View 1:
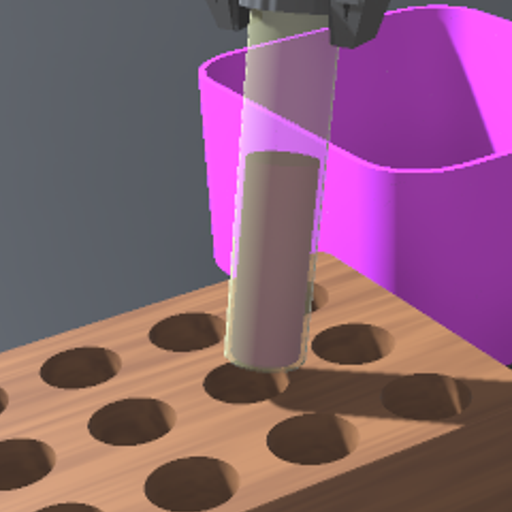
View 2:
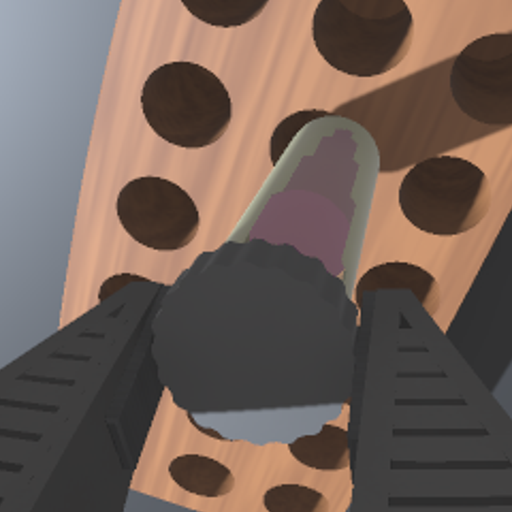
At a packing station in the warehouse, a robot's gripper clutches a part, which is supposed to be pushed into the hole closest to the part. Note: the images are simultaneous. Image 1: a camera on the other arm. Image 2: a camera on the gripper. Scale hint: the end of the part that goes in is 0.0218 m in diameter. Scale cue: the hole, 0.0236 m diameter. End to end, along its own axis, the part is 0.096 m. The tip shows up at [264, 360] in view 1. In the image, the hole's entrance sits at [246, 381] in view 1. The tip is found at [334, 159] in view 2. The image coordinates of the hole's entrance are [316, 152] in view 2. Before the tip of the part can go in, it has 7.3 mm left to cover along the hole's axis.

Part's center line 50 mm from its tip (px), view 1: [281, 170]
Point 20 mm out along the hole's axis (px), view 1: [241, 315]
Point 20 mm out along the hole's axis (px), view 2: [305, 193]
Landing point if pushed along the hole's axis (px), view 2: [337, 145]
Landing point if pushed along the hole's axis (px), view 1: [266, 383]
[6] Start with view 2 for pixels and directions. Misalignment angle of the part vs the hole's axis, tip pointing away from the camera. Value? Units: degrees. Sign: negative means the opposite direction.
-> 13
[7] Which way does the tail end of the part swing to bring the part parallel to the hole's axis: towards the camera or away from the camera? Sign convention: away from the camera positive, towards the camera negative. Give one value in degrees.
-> 13
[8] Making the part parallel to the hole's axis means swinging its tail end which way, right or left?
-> Right
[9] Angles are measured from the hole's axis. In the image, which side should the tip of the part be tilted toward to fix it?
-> Left
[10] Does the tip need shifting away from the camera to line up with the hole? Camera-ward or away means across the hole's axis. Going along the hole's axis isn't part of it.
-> Yes
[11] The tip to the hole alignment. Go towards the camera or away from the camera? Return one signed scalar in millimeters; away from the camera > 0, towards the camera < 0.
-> 3
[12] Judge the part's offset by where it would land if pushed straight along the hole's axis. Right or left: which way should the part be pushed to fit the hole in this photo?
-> It should be pushed to the left.
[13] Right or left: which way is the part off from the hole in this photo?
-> It's off to the right.
